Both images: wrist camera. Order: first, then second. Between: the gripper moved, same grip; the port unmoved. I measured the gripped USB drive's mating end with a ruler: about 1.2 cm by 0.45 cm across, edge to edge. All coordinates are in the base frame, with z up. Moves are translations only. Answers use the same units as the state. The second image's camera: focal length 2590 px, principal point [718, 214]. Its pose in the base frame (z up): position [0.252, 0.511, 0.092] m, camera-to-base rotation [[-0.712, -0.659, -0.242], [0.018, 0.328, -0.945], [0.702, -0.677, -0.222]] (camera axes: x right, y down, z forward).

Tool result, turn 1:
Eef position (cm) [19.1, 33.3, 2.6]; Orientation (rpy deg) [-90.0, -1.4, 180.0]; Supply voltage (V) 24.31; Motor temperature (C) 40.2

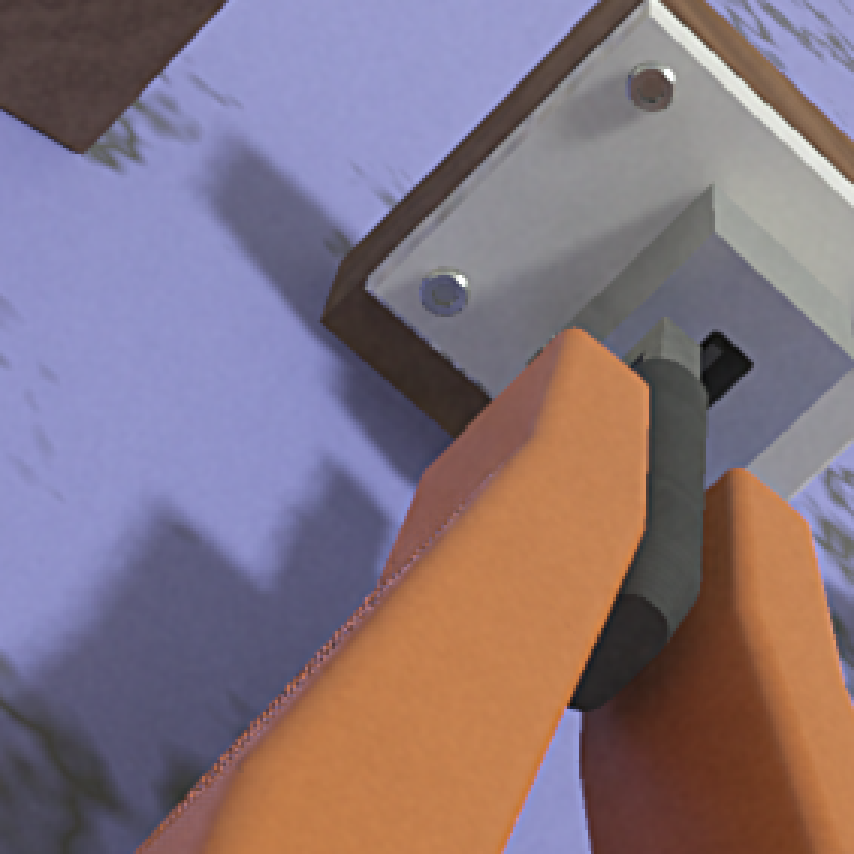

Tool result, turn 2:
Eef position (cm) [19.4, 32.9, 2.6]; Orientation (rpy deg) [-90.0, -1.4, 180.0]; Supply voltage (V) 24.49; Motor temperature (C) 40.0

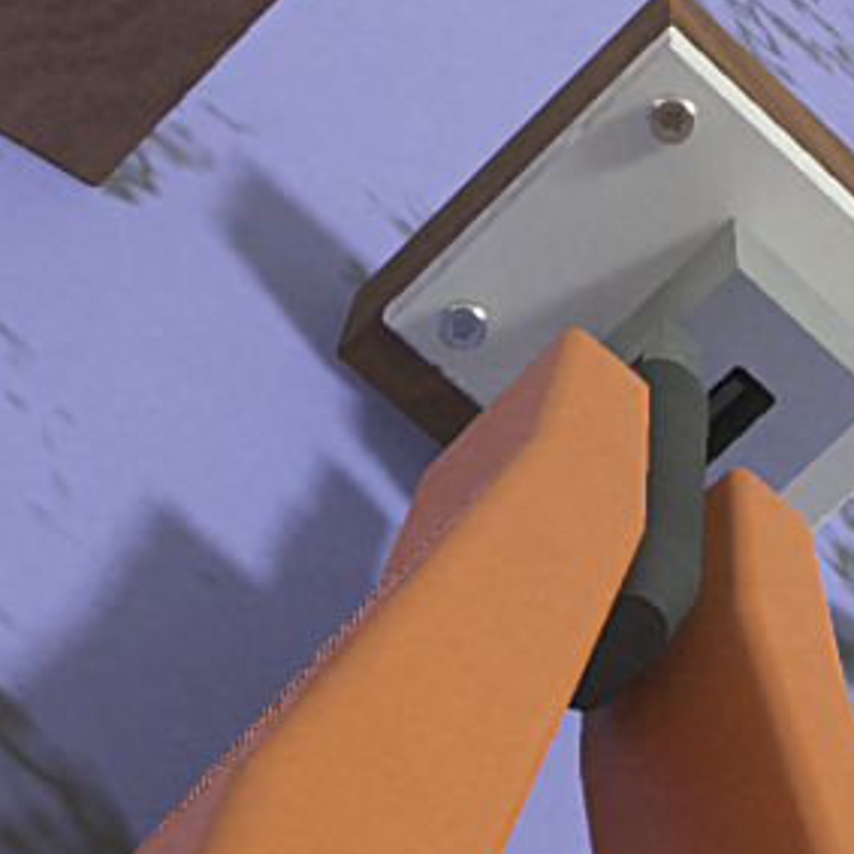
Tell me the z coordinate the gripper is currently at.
2.6
